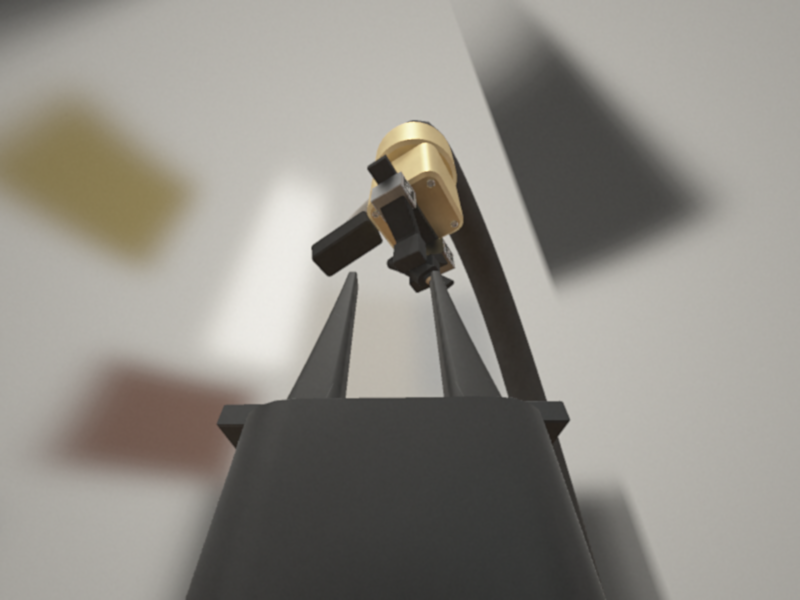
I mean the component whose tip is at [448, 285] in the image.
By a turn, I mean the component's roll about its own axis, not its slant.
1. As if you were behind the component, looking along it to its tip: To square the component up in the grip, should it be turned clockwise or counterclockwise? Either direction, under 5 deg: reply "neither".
clockwise

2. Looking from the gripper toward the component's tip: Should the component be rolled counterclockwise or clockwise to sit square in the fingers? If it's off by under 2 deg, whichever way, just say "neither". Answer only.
clockwise

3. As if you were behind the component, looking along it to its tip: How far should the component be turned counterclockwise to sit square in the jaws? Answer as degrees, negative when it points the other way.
-13.0
